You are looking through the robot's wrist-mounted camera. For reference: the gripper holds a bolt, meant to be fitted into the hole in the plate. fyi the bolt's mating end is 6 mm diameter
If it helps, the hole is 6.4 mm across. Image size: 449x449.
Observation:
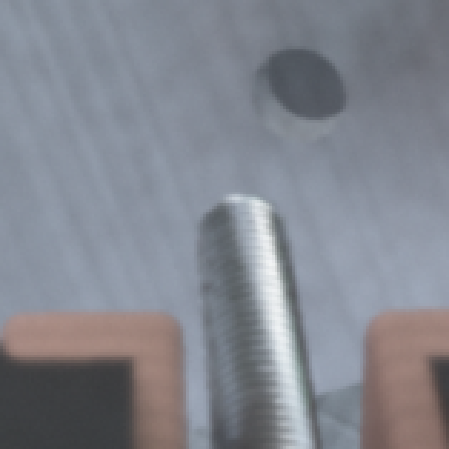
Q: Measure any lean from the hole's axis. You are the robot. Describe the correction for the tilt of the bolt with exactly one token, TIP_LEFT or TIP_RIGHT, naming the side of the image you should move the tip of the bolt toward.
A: TIP_RIGHT
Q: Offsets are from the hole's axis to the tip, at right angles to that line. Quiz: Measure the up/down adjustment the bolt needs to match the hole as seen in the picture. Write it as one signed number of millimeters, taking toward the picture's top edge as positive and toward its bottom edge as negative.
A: +5.9 mm
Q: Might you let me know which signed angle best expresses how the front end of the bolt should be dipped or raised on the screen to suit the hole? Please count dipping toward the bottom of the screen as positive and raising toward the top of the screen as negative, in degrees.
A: +2.8°
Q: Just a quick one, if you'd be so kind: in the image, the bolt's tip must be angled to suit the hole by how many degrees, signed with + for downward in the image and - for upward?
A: +2.8°
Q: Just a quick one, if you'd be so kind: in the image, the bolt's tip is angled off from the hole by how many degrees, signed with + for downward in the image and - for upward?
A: -2.8°
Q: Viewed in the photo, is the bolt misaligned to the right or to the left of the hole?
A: Left
